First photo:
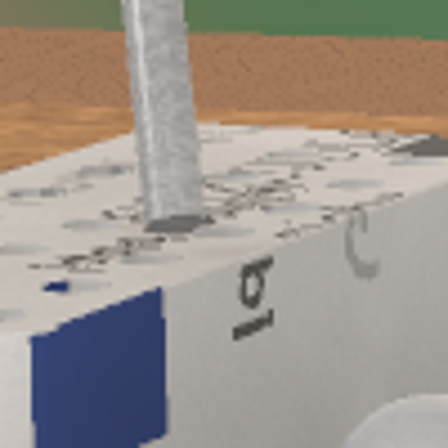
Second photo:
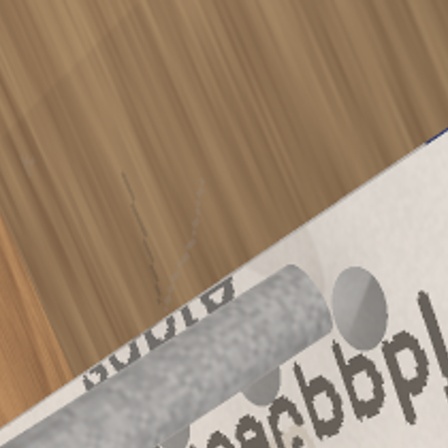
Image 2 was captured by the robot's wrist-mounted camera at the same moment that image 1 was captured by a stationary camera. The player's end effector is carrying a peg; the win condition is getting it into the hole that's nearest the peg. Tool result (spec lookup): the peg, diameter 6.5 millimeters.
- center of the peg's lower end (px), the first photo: (175, 224)
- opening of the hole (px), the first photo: (151, 258)
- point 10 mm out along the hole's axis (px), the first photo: (148, 164)
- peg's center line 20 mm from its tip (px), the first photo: (156, 45)
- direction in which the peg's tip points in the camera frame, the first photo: [0.11, 0.89, -0.44]
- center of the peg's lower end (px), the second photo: (308, 299)
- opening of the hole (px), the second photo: (359, 309)
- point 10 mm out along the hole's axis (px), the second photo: (269, 323)
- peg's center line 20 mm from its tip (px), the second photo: (116, 423)
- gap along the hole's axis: 3.4 mm
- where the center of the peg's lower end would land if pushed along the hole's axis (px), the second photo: (337, 294)
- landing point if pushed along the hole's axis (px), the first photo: (176, 256)
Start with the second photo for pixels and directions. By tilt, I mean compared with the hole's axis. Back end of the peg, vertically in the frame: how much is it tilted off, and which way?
21°, down
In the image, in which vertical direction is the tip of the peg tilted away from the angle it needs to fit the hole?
Up
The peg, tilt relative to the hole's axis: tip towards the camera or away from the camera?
towards
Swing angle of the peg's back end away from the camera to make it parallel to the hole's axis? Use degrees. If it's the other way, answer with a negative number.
-18
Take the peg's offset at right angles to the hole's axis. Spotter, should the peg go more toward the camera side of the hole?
Yes
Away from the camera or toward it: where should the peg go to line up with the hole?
Toward it
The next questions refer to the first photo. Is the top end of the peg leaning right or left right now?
Left
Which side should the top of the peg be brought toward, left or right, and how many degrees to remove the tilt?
Right, 4°
